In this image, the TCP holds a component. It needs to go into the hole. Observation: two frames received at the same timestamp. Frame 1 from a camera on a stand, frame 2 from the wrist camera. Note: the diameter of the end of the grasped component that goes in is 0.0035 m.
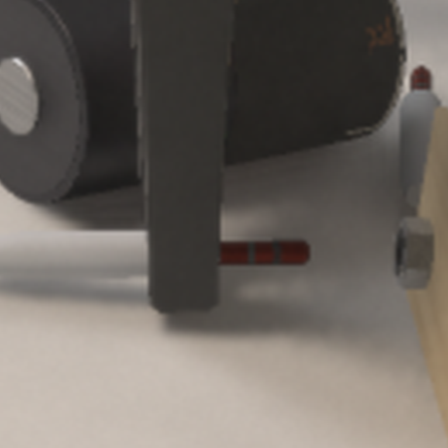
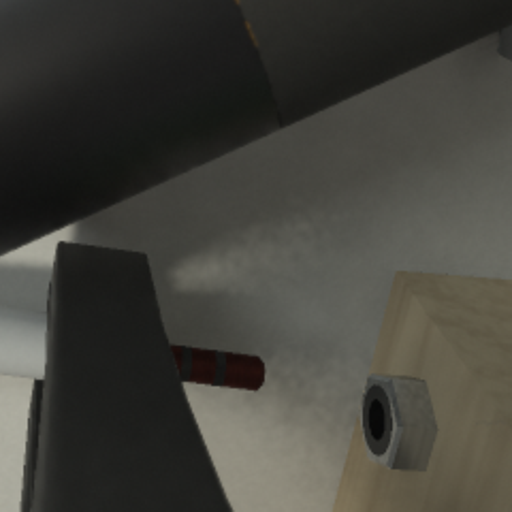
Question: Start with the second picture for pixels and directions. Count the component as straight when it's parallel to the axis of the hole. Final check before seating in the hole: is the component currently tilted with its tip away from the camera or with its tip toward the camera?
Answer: It is tilted with its tip 4° toward the camera.

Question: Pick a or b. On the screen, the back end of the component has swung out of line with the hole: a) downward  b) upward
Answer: b

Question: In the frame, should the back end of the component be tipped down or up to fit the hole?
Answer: down

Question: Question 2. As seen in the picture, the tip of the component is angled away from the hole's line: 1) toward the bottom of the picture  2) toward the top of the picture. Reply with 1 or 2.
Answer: 1

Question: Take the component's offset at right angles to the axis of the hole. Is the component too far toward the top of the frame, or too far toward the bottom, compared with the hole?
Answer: Too far toward the top

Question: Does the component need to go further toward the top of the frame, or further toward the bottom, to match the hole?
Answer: Further toward the bottom
